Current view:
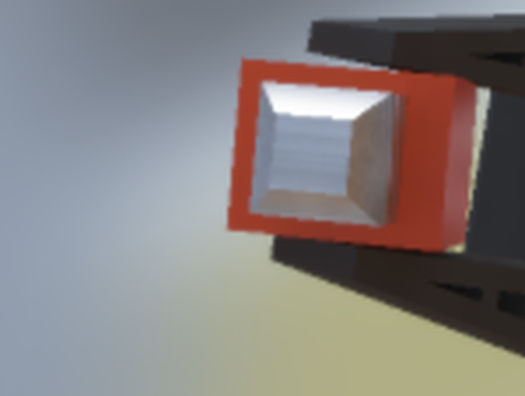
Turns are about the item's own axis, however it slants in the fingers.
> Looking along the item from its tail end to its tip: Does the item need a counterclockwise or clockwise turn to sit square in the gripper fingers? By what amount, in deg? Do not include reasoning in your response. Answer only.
Counterclockwise, 5.0 deg

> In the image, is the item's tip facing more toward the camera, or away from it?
Toward
